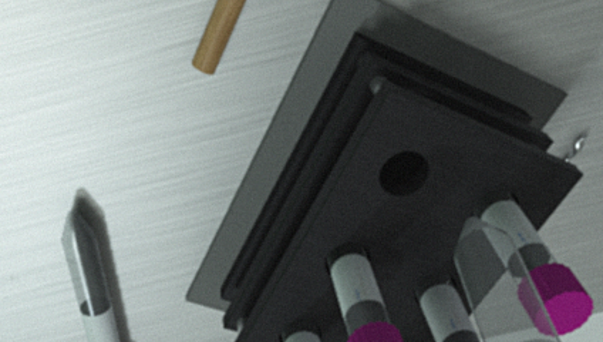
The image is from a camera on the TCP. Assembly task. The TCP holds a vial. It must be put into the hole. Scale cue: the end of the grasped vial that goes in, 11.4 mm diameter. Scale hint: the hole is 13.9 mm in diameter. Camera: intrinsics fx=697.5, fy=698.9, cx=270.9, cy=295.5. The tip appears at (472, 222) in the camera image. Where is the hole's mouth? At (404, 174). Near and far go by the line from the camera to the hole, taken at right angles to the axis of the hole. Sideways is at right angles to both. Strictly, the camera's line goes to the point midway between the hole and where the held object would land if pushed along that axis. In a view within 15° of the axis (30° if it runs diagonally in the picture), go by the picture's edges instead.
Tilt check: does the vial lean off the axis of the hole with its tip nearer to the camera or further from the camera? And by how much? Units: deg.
3° further
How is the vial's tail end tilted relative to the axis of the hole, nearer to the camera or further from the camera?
Nearer
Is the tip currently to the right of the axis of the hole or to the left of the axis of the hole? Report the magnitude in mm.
8.2 mm right
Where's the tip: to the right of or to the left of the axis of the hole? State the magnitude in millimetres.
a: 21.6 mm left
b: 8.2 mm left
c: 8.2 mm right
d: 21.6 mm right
c
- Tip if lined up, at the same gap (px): (461, 286)
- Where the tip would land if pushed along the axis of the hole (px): (409, 117)
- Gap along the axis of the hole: 49.4 mm
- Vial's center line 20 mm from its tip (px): (496, 283)
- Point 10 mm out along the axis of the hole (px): (413, 193)
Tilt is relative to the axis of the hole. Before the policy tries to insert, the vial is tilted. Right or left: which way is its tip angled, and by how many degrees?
Right, 5 degrees
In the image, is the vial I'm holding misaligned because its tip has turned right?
Yes
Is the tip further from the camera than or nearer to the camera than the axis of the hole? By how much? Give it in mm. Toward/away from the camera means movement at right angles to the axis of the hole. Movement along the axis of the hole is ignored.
14.4 mm nearer
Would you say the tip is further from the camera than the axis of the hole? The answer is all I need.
No
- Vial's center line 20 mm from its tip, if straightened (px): (508, 283)
